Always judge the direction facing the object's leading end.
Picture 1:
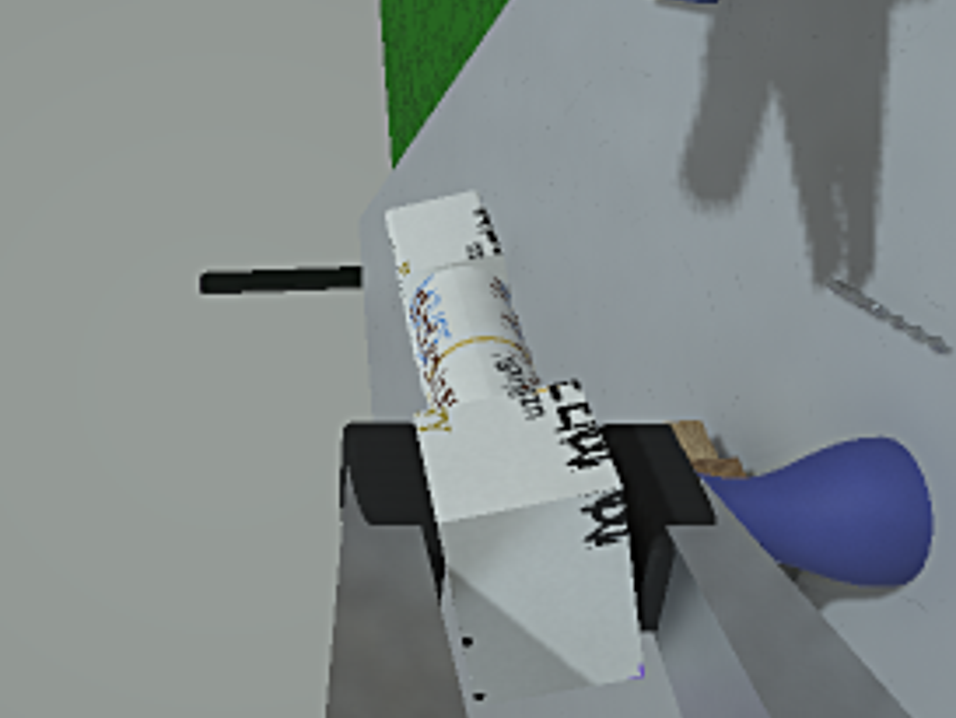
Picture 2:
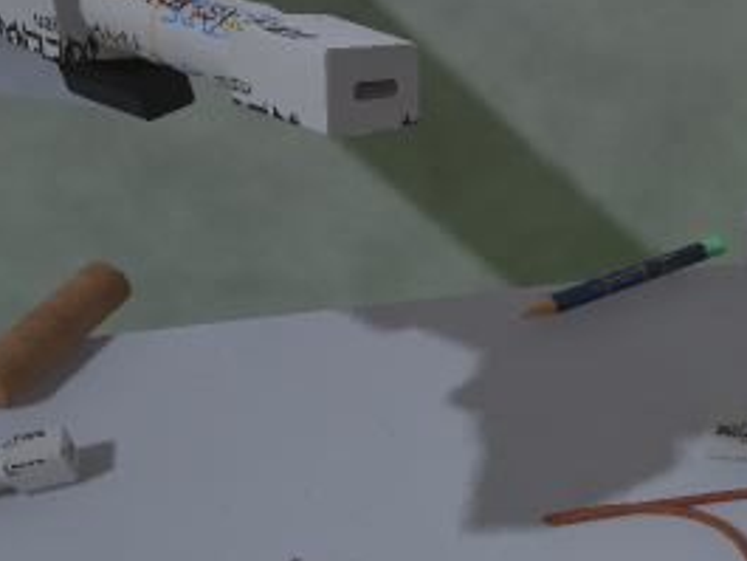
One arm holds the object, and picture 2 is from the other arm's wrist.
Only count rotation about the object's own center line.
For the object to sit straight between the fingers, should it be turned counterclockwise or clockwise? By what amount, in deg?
Counterclockwise, 14.5°
